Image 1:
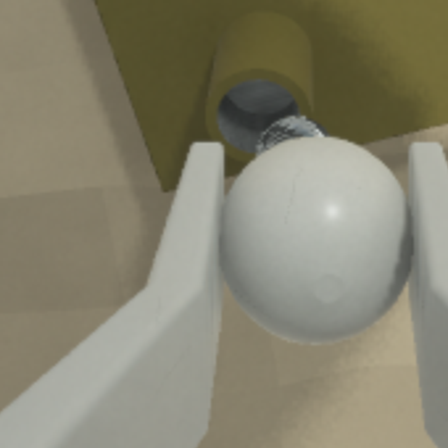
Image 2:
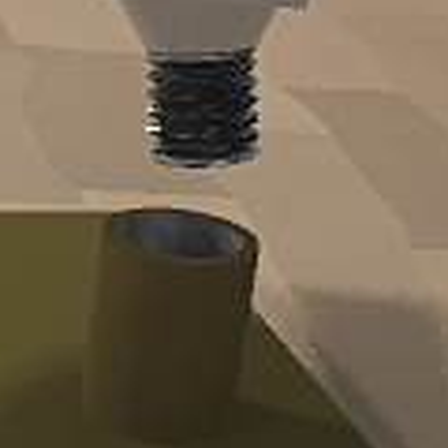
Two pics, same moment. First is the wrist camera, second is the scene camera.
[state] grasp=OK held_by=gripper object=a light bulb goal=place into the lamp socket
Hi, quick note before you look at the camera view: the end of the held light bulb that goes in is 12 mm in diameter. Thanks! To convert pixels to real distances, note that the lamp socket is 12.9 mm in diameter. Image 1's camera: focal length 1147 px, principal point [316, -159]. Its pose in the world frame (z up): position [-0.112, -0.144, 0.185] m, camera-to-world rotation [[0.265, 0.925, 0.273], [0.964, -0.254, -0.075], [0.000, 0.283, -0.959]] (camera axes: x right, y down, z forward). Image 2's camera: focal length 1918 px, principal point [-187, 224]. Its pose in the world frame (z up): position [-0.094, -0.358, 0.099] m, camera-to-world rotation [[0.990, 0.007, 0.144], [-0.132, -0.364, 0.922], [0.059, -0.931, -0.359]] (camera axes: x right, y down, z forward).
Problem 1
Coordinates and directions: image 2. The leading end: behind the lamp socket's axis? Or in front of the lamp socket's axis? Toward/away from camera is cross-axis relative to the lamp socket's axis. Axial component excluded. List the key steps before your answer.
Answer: Image 2: leading end at [203, 156], lamp socket at [180, 235]
Image 1: leading end at [294, 152], lamp socket at [258, 116]
Let g be the gap along the axis, d the offset away from image 2's camera, and s the offset to the right in image 2
s ≈ 1.3 mm
In image 2 it looks 8.7 mm out along the axis: 0.94 g + 0.35 d = 8.7
In image 1 it looks 5.9 mm across the axis (right is positive): 1.0 d + 0.01 s = 5.9
Solving: g = 7.1 mm, d = 5.9 mm
=> behind

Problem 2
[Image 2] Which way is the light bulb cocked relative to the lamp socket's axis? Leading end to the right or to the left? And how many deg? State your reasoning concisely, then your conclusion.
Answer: Leading end at [203, 156]
10 mm back along its center line: [201, 64]
If it were straight, that would be at [216, 67]
The difference has a component of 15.2 px to the left
At about 9.65 px/mm, that's 15.2 / 9.65 = 1.6 mm
Its back end leans asin(1.6 / 10) = 9° that way, so its leading end points to the right
=> right, 9°

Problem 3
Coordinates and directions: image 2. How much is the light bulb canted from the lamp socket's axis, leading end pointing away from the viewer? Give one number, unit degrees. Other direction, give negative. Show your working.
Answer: If it were straight, the light bulb would be seen about 72° from end-on
It's seen about 78° from end-on
Its back end leans 78 - 72 = 6° away from the viewer, so its leading end points toward the viewer
=> -6
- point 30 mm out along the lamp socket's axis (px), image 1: [247, 235]
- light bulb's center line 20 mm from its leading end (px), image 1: [310, 213]
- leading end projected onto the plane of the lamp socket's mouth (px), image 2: [195, 218]
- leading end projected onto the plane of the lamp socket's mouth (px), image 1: [295, 127]

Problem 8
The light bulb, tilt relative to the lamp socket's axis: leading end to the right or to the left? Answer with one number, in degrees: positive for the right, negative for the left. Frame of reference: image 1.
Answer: -6

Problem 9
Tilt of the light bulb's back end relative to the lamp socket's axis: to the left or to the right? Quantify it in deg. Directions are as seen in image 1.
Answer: right, 6°
